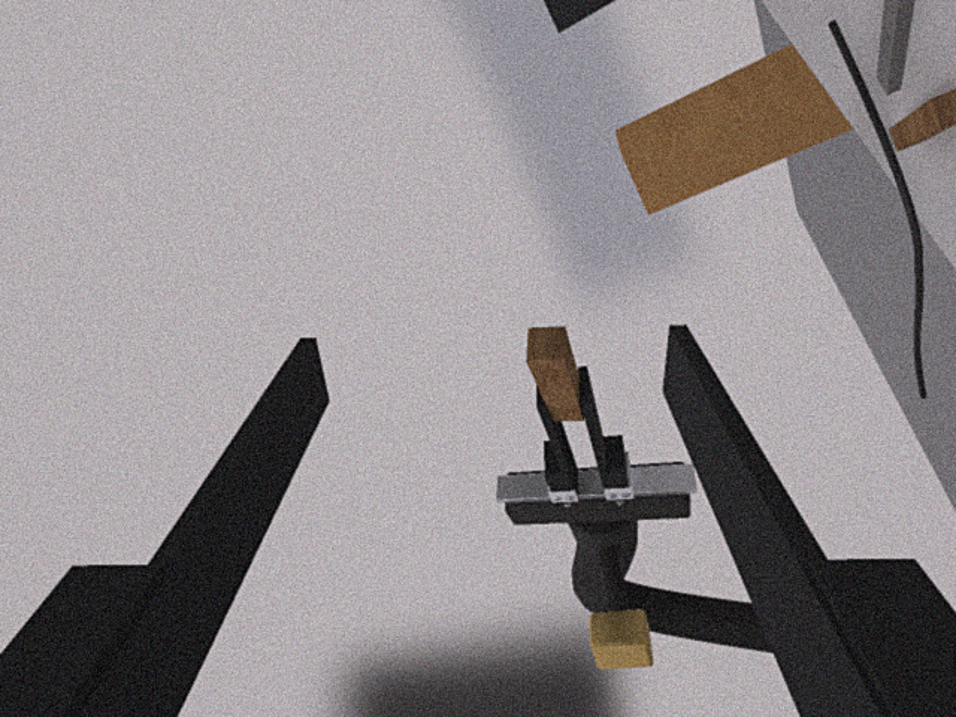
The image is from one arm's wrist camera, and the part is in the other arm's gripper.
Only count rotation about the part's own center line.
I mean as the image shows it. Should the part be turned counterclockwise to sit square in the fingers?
yes
